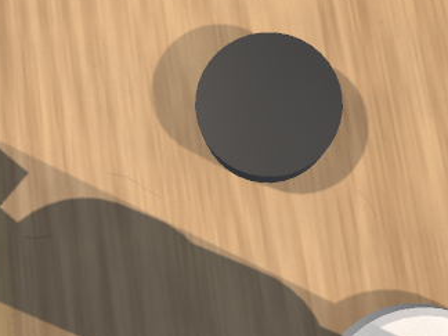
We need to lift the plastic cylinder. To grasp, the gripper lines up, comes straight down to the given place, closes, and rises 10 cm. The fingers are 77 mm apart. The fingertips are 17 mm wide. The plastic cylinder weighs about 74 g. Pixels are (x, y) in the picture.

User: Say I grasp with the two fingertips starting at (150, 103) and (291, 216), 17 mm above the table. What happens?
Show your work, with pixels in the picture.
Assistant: Way in: clear.
The fingers overlap it by 12 mm from their tips.
They only catch its edge, so the first finger pushes it aside.
Answer: A finger catches its edge, and pushes it aside.
